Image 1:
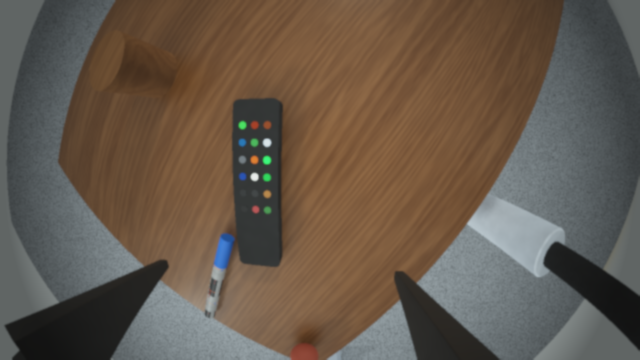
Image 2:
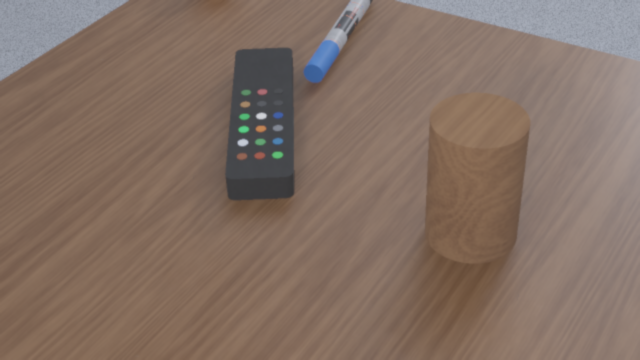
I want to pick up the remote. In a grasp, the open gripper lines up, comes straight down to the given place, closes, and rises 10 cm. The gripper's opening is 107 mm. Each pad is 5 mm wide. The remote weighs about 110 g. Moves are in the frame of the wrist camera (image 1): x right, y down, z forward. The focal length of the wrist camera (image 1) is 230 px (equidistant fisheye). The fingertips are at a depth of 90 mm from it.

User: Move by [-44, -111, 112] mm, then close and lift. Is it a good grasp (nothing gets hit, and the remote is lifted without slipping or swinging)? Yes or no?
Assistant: Yes

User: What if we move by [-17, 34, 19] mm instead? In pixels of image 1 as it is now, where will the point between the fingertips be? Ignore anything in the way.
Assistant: [251, 315]

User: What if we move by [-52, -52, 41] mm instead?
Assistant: [203, 162]

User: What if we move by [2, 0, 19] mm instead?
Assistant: [280, 262]

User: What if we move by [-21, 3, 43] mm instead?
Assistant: [251, 251]

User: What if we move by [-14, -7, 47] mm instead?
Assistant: [262, 235]

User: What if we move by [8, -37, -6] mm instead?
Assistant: [283, 190]

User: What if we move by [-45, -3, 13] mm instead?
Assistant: [192, 253]
